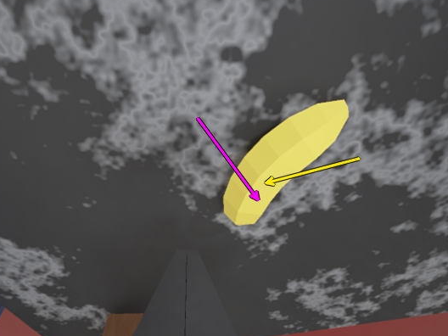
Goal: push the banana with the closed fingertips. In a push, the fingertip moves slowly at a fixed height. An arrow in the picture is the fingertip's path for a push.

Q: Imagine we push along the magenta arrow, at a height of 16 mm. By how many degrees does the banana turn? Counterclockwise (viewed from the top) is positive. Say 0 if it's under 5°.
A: 33
